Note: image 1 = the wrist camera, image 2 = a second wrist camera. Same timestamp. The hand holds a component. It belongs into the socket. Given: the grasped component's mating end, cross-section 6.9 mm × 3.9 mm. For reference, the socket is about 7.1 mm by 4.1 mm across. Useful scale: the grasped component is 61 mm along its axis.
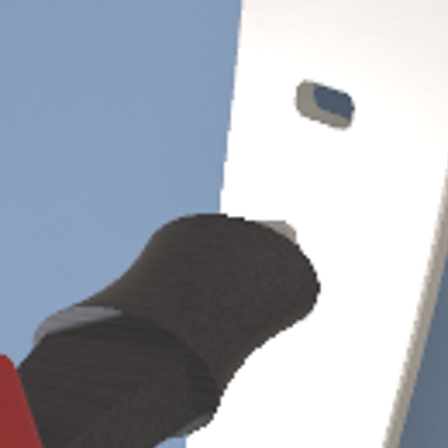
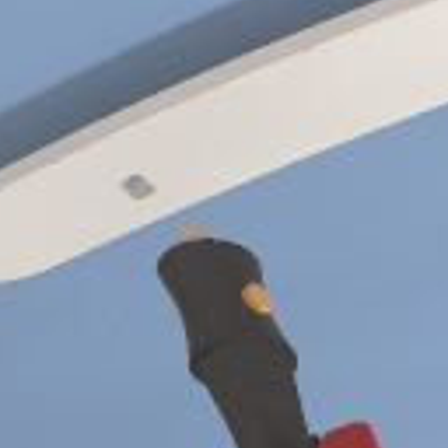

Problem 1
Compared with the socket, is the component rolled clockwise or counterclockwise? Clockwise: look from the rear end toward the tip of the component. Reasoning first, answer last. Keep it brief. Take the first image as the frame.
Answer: Across its tip, its midline runs from (263, 218) to (271, 255)
Matched to the socket, that would run from (268, 219) to (266, 254)
So it's rolled about 18° counterclockwise
So: counterclockwise
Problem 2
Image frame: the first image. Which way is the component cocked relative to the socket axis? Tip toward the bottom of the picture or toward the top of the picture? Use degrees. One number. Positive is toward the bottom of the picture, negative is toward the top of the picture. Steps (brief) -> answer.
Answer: Tip at (267, 237)
30 mm back along its center line: (71, 416)
If it were straight, that would be at (33, 352)
The difference has a component of 73.8 px toward the bottom of the picture
At about 13.29 px/mm, that's 73.8 / 13.29 = 5.6 mm
Its rear end leans asin(5.6 / 30) = 11° that way, so its tip points toward the top of the picture
So: -11
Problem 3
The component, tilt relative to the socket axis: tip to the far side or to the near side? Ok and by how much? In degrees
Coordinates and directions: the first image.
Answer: far side, 1 degree
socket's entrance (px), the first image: (324, 105)
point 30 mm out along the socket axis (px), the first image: (128, 179)
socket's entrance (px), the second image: (137, 187)
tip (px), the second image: (196, 232)
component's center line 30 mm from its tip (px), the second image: (259, 402)
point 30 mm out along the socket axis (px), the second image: (176, 361)
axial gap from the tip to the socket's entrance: 13.8 mm
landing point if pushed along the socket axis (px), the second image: (178, 154)
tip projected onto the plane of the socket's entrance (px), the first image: (343, 198)
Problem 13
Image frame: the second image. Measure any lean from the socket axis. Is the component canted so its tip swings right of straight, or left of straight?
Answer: Left
